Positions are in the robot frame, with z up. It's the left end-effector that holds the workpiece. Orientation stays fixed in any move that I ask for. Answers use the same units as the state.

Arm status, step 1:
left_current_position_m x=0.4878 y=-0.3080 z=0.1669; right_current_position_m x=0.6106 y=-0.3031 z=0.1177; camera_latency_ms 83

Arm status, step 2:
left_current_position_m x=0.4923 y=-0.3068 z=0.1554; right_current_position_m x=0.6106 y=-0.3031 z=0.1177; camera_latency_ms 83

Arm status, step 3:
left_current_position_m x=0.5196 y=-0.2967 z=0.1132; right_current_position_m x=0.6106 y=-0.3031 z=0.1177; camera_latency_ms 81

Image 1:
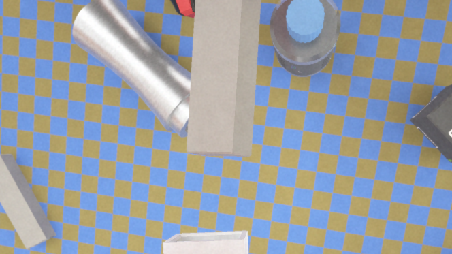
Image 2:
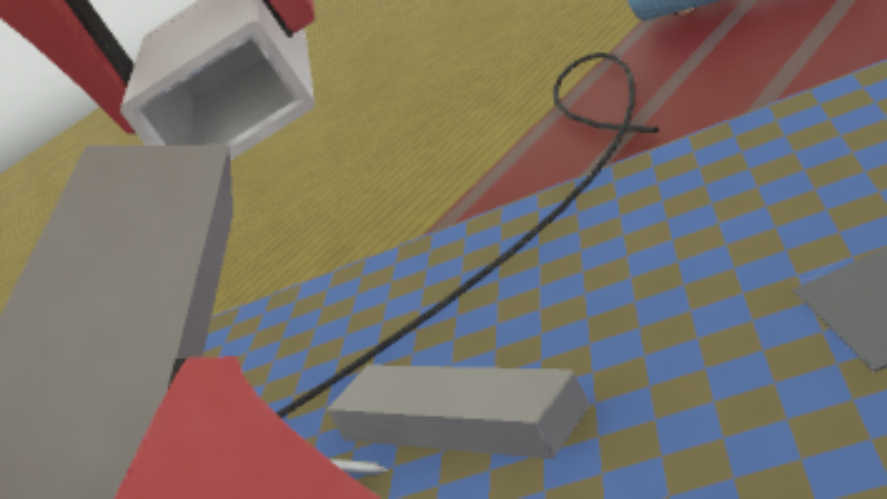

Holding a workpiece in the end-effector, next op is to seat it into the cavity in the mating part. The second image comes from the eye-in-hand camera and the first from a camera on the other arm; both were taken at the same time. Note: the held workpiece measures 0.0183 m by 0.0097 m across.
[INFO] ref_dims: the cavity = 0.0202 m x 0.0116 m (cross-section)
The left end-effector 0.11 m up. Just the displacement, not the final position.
x=0.0000 y=0.0000 z=0.1100

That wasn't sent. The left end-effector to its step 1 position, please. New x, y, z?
x=0.4878 y=-0.3080 z=0.1669
